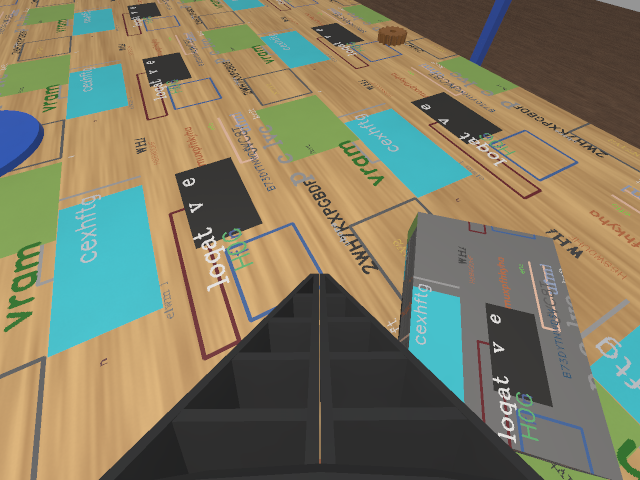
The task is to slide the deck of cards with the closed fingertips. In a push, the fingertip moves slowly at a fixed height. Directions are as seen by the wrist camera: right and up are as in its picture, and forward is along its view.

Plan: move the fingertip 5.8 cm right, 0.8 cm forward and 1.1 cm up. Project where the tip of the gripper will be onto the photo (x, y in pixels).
(444, 256)

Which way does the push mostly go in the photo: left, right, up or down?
right

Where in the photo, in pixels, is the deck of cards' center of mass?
(480, 316)

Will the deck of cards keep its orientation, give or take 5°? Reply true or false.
false

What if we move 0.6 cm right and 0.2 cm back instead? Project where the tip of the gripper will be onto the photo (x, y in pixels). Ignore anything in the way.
(332, 285)

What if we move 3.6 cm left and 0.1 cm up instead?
(236, 282)
